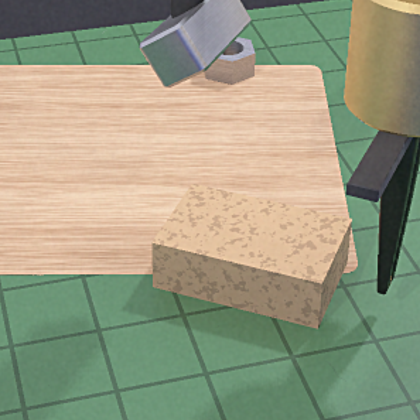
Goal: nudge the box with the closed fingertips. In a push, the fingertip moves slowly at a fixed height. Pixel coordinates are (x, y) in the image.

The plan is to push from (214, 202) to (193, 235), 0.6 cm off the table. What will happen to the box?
It slides, and turns counterclockwise by about 20° (seen from above).
